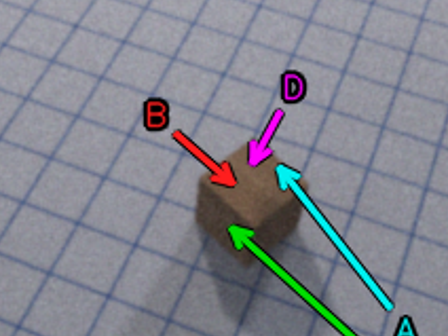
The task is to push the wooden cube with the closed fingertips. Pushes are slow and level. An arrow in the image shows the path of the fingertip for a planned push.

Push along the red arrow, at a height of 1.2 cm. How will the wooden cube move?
It slides along with almost no turn.
